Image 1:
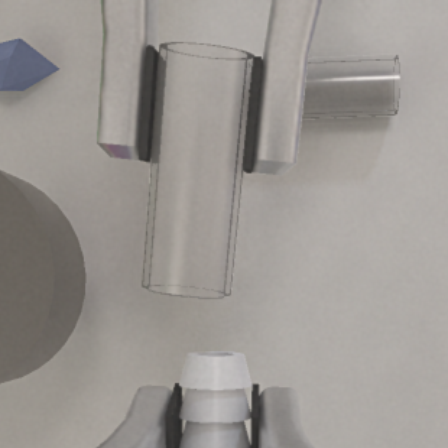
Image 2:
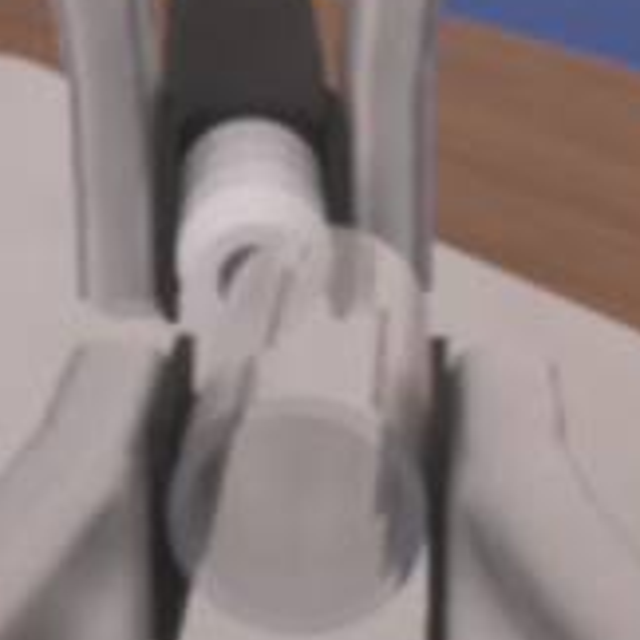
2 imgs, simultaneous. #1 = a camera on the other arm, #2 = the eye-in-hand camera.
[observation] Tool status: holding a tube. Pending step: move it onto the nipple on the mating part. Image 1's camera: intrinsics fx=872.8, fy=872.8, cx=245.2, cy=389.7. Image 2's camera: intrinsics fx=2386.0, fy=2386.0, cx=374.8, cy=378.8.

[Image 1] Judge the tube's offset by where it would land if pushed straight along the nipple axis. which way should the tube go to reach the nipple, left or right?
right

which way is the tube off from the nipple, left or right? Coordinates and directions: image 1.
left

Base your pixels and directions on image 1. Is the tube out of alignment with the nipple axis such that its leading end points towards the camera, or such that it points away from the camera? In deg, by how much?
5° away

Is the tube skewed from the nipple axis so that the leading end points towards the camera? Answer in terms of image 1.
no

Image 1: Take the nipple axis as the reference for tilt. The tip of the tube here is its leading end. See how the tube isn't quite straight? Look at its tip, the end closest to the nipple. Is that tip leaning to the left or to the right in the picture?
Left
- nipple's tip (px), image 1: [215, 354]
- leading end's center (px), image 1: [186, 291]
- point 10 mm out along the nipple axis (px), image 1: [215, 294]
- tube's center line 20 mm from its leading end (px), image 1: [197, 168]
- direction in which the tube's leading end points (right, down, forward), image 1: [-0.10, 0.97, 0.23]
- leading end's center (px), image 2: [326, 324]
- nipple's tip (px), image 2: [256, 281]
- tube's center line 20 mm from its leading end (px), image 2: [312, 415]
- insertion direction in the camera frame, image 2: [-0.07, -0.40, 0.91]
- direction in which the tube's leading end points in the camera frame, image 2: [0.02, -0.32, 0.95]
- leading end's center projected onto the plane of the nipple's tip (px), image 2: [319, 273]
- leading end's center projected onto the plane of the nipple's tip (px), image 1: [186, 354]

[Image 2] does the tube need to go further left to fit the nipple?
yes
